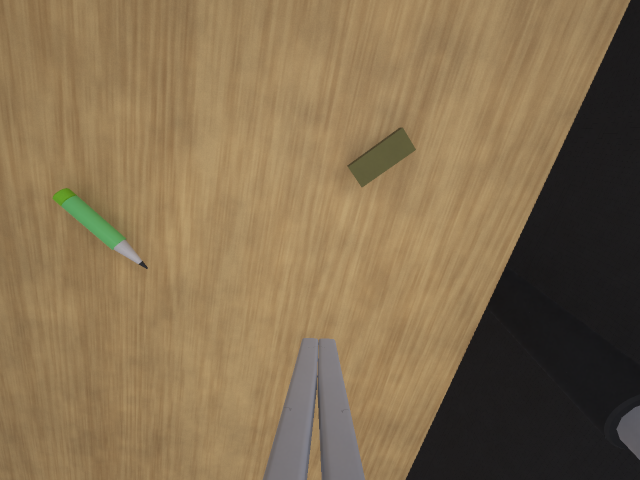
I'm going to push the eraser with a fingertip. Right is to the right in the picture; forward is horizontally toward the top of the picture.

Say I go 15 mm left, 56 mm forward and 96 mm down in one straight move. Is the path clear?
Yes.
